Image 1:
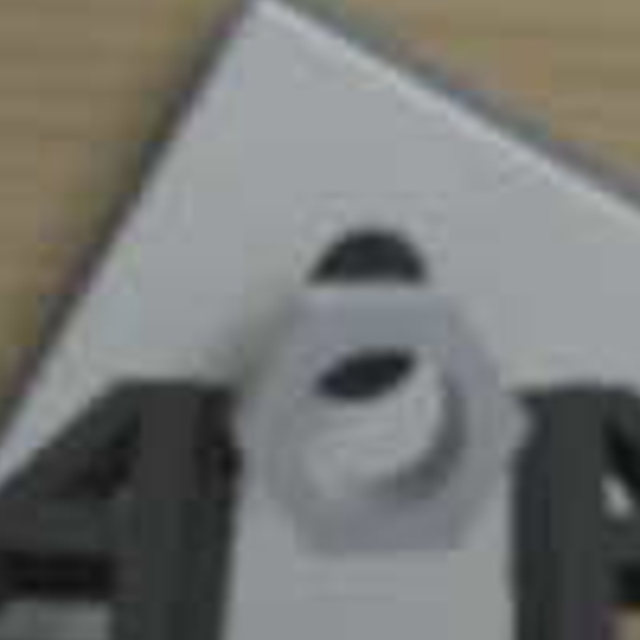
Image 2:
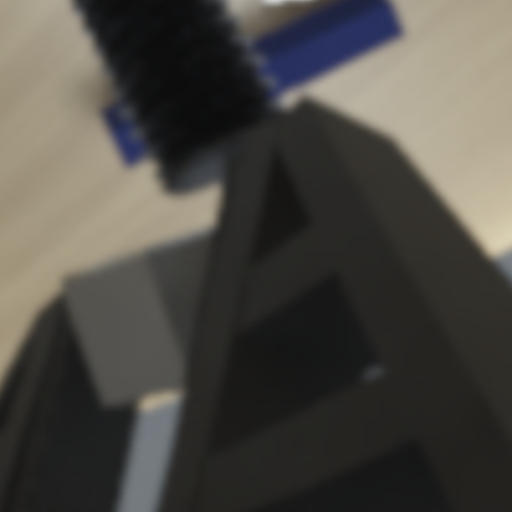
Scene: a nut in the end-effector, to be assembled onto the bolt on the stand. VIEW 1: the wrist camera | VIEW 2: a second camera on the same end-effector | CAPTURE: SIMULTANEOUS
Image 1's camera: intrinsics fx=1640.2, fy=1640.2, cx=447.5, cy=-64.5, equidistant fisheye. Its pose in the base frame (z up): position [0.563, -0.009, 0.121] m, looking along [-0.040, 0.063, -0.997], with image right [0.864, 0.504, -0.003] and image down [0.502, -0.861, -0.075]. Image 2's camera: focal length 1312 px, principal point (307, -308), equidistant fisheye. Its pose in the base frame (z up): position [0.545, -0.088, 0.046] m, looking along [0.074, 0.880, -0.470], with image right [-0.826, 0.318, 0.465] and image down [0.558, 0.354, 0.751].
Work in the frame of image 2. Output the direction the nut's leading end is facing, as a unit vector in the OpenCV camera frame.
[-0.35, -0.86, 0.36]
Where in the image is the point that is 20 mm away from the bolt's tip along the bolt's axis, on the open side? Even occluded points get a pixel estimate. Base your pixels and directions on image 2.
(422, 508)
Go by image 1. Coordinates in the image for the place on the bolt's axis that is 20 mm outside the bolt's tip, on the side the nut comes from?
(324, 414)
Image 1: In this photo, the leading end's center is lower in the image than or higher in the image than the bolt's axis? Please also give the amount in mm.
3 mm lower
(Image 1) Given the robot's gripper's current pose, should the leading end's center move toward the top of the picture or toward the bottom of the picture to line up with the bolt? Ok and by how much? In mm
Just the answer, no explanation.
3 mm up
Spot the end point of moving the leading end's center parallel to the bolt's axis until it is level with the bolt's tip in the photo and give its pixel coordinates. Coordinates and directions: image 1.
(367, 392)
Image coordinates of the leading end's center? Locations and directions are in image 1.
(364, 402)
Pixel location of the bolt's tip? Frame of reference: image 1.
(352, 336)
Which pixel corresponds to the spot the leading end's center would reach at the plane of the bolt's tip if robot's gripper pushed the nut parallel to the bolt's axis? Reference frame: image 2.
(177, 184)
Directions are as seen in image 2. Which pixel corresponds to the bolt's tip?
(231, 164)
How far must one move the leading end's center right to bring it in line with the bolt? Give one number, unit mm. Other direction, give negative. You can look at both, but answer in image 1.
-1
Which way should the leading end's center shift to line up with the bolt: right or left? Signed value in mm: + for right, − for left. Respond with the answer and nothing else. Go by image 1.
-1
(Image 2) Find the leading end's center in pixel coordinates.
(200, 230)
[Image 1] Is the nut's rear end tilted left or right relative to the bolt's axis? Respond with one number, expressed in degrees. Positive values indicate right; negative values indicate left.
11
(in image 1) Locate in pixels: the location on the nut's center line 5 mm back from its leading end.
(378, 423)
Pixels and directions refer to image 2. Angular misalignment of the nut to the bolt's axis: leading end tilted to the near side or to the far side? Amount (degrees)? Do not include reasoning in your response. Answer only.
8 degrees to the near side
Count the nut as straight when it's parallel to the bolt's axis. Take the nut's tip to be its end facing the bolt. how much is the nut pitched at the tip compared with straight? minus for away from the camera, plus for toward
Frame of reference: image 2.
+8°
